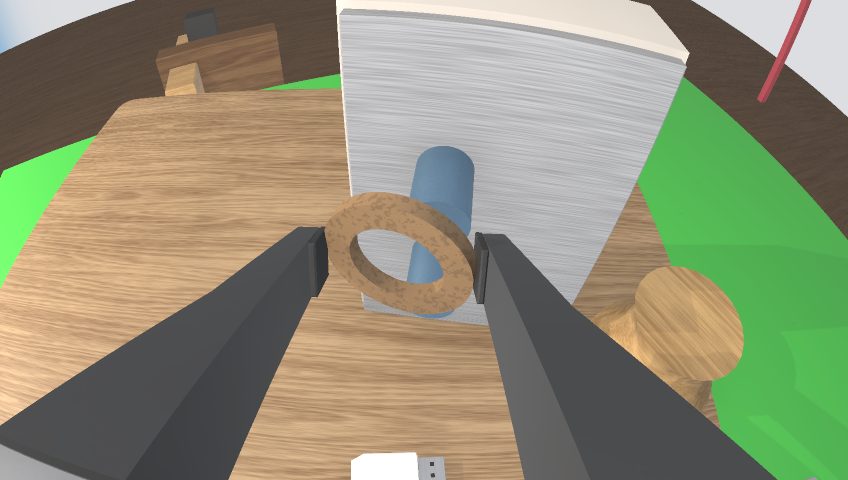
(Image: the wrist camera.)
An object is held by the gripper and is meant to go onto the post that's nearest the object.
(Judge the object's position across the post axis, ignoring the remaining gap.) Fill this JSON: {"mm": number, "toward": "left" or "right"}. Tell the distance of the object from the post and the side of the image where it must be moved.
{"mm": 9, "toward": "right"}
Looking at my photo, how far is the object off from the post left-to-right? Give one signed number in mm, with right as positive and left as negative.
-9 mm
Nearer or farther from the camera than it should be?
nearer
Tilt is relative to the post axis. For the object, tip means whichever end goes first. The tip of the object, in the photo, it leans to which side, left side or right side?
right
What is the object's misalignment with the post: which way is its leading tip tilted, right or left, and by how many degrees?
Right, 12 degrees
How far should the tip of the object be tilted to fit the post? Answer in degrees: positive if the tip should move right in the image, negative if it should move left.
-12°
